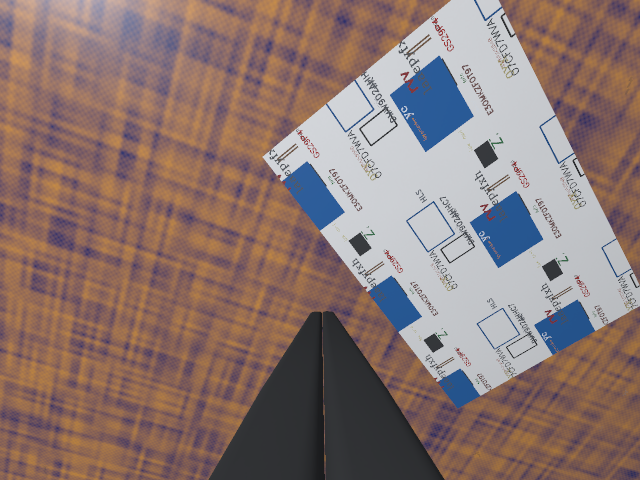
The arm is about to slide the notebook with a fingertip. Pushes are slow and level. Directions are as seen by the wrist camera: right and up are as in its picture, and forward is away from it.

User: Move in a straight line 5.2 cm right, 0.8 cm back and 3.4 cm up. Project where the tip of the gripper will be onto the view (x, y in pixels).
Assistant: [441, 243]

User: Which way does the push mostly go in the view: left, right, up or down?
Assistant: right

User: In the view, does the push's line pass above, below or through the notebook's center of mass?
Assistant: Through it

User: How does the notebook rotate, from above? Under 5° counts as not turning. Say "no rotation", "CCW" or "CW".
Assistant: no rotation
